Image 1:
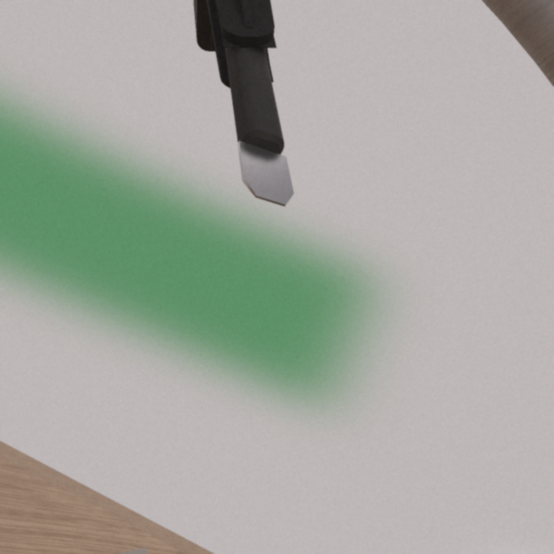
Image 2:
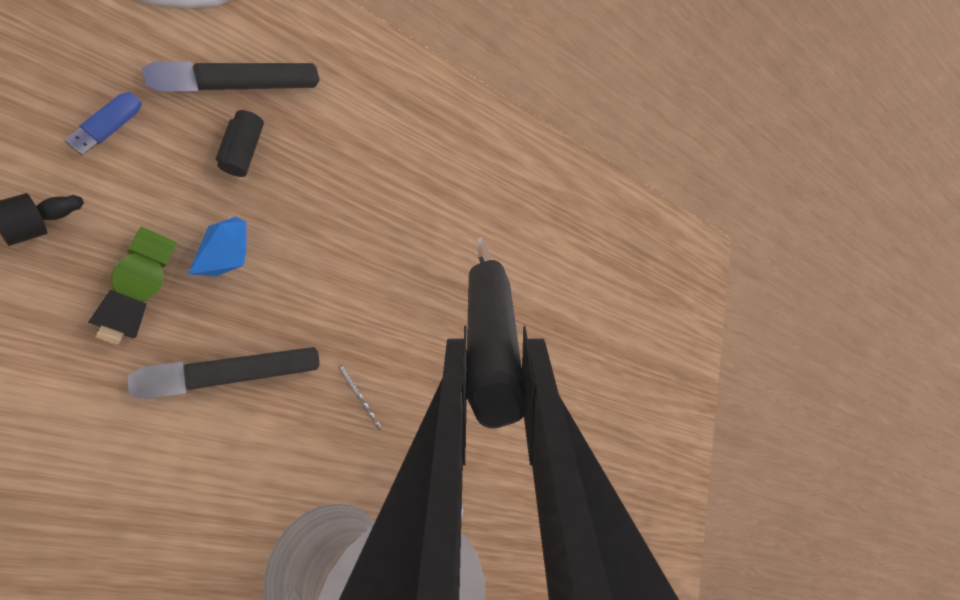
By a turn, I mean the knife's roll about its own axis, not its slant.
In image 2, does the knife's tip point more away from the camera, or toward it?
away
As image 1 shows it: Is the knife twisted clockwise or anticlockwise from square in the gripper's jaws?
clockwise
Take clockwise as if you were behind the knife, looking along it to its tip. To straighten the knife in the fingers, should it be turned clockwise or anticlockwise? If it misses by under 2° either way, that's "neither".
clockwise
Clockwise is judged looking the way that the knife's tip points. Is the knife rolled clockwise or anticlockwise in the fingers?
anticlockwise
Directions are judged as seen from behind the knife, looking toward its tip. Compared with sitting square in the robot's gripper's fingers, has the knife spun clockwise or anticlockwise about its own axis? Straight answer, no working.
anticlockwise
